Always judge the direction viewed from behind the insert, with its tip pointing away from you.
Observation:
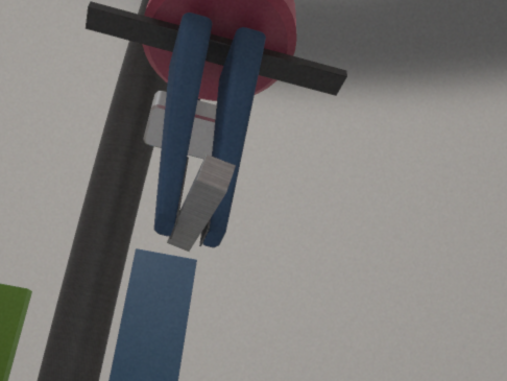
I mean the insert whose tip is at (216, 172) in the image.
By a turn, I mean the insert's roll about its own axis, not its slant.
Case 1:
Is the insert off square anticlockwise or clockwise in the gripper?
Anticlockwise
